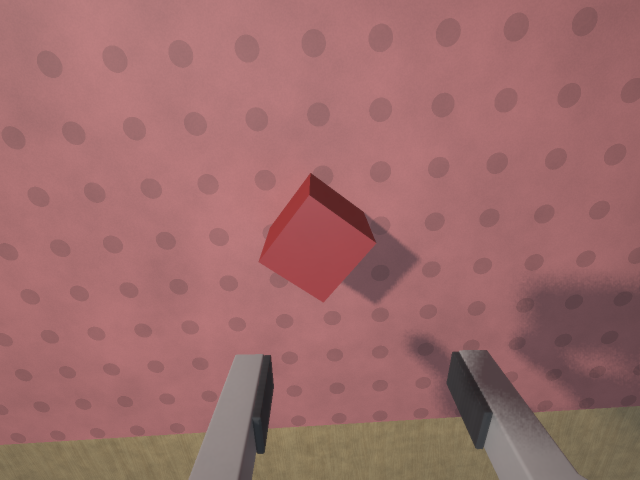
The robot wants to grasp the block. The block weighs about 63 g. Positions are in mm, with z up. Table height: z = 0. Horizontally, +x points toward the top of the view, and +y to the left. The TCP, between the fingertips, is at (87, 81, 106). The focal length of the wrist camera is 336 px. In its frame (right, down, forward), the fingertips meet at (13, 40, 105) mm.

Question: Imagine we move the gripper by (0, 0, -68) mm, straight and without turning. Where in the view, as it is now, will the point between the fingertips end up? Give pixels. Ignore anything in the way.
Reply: (343, 266)

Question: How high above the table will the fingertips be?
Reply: 39 mm

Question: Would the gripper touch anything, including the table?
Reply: Yes

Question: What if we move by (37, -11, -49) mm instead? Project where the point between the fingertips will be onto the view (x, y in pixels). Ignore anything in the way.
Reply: (378, 207)

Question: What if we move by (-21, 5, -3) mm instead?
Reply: (341, 408)

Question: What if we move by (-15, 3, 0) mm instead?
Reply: (349, 403)

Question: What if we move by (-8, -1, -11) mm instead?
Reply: (358, 360)
